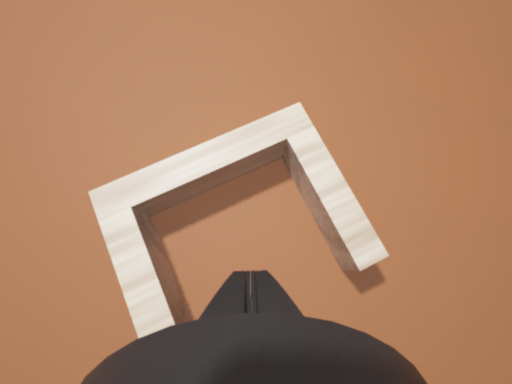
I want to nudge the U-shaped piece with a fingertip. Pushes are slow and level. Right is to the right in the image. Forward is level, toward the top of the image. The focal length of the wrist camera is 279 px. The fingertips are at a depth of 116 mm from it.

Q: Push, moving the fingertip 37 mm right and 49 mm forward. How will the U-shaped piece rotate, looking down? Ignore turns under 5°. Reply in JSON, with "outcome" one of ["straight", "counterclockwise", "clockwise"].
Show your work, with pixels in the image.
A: The push goes from (250, 275) to (331, 163).
In the image, it goes mostly up.
The center of mass is at (228, 207). Projected to the push's height, it's at (226, 203).
The push's line passes right of the center of mass.
Pushing up, right of the center of mass, turns it counterclockwise.
Answer: {"outcome": "counterclockwise"}

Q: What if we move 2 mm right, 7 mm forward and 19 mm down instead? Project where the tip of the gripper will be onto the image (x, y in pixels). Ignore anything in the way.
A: (255, 259)

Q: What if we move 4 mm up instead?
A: (250, 275)

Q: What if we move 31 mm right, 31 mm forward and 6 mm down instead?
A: (317, 205)

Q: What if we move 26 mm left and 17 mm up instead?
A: (178, 276)

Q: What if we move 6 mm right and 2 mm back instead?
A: (264, 280)
